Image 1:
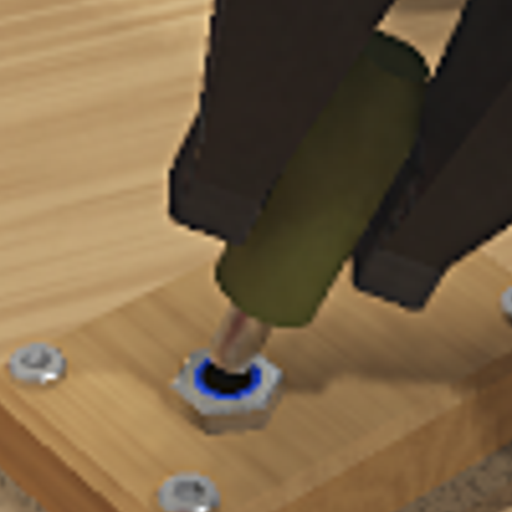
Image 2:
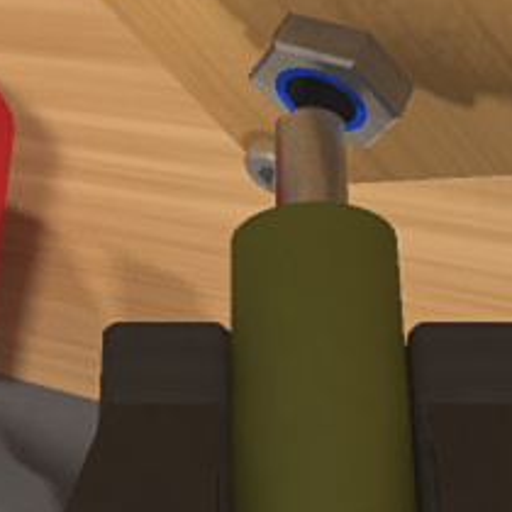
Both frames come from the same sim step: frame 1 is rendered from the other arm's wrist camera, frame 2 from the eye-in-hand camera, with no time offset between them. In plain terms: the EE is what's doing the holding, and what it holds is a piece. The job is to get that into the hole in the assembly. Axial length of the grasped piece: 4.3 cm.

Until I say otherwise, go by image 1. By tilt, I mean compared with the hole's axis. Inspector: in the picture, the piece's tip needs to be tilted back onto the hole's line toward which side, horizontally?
Right
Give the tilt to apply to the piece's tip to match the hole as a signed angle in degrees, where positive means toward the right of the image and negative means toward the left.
+24°
